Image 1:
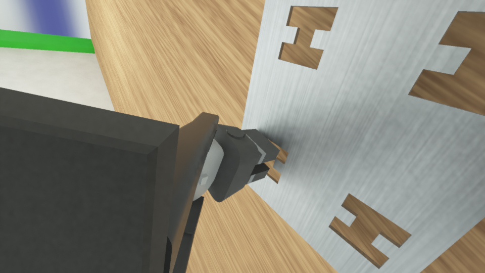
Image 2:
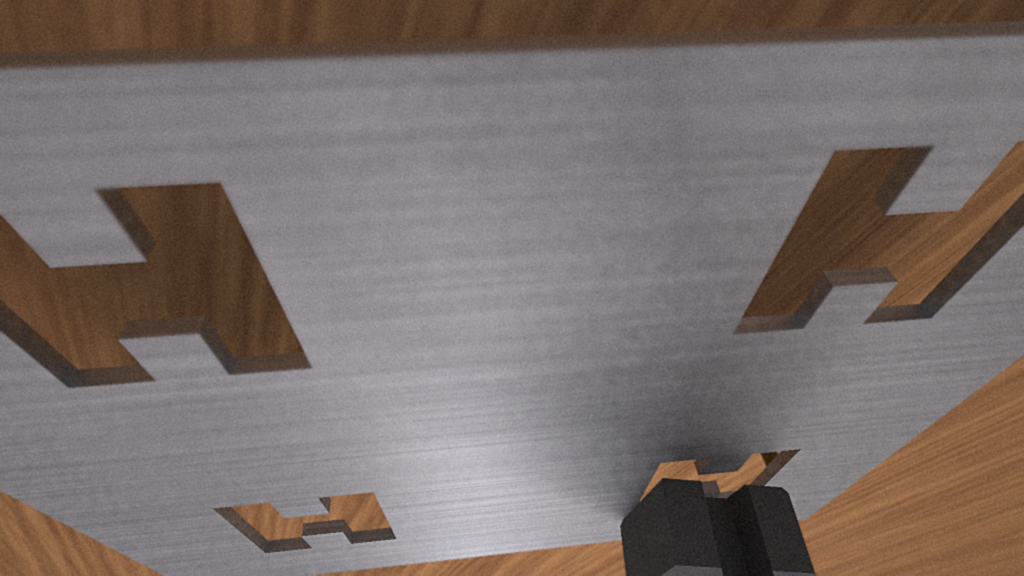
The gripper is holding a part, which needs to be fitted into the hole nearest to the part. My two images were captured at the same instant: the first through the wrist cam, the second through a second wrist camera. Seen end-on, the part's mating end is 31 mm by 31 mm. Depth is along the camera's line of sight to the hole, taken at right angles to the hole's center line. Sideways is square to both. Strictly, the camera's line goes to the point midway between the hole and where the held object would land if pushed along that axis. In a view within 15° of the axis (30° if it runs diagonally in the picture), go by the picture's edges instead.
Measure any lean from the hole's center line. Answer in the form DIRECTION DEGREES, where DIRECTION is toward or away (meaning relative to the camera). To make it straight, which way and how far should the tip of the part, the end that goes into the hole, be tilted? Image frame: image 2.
toward 3
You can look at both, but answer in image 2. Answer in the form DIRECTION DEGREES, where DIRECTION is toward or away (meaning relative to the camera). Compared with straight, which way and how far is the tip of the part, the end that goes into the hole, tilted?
away 3
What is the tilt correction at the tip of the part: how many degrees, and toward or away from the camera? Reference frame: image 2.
3° toward the camera
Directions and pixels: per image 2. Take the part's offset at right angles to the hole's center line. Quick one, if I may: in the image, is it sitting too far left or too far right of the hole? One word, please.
left
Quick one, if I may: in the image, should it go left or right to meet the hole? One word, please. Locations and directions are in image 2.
right
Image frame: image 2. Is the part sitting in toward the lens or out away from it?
out
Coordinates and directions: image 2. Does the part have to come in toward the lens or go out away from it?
in
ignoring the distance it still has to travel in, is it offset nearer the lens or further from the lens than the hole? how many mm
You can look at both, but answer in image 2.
further from the lens, 6.4 mm
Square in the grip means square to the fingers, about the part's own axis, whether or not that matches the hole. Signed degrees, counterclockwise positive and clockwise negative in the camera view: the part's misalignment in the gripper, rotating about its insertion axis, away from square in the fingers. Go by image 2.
-11°
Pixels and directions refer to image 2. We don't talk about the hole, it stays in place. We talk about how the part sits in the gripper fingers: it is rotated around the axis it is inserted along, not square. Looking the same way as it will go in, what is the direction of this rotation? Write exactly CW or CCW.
CW
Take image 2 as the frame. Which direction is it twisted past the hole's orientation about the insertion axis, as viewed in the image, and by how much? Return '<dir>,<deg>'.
clockwise,8
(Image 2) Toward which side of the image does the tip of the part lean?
Right
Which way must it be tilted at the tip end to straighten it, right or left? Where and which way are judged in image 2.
left
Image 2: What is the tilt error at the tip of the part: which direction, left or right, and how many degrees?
Right, 6°
